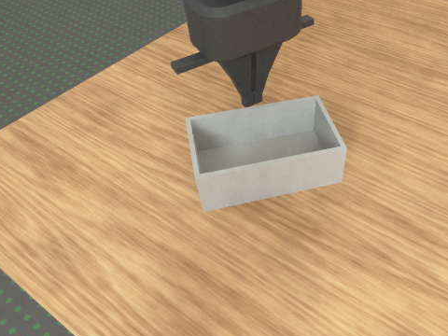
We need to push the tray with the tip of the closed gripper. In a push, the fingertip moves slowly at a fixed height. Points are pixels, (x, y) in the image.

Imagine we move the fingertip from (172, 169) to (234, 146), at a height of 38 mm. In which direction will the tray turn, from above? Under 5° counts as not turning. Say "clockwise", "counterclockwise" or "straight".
straight
